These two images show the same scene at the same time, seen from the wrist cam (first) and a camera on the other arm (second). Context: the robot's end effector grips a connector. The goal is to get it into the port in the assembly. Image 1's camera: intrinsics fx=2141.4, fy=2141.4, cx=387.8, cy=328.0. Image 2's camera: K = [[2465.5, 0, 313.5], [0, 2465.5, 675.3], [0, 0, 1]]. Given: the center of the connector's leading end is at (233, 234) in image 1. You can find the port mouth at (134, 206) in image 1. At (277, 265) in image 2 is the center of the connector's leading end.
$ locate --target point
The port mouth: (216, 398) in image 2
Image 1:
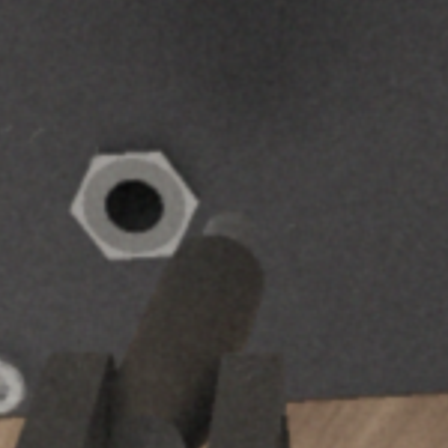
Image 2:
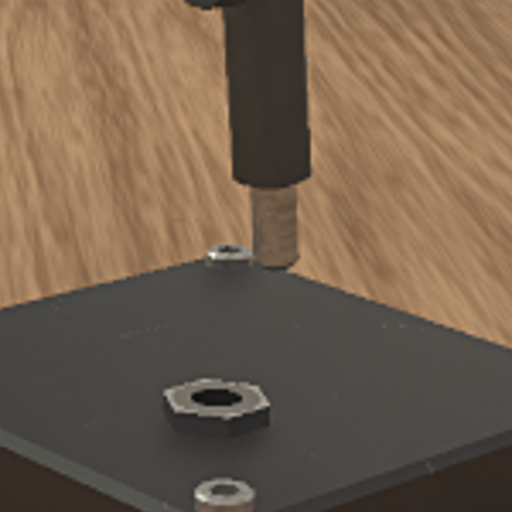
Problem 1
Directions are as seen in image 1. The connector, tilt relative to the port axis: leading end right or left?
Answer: Right
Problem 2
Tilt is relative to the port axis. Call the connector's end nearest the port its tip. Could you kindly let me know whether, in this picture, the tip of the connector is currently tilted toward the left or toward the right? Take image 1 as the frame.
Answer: The tip is tilted toward the right.
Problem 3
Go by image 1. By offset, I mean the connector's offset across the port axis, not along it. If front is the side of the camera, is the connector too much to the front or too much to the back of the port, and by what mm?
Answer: Too much to the front, 5 mm.
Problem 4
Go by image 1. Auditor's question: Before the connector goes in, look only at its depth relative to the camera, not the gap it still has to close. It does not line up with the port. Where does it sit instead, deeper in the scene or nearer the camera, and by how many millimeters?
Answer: Nearer the camera, 5 mm
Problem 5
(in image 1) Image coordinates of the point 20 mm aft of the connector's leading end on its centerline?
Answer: (198, 322)
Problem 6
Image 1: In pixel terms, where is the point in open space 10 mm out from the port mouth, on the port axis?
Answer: (123, 246)
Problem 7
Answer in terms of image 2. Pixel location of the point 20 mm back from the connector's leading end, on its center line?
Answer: (268, 99)
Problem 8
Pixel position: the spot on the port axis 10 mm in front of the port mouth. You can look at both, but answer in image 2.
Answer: (218, 316)
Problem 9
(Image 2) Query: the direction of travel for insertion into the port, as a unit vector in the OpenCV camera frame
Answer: [-0.04, 0.89, 0.45]
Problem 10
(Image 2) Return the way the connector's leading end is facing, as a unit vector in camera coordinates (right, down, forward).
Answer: [0.04, 0.87, 0.49]
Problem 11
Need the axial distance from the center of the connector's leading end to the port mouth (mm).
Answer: 14
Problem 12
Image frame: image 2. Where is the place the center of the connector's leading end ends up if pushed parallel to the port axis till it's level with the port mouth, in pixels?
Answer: (273, 373)
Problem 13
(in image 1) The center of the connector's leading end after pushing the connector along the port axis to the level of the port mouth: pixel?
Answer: (242, 181)
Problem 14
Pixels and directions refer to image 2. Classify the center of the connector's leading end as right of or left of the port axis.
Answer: Right
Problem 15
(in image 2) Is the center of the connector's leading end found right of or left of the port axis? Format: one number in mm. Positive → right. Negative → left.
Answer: +7
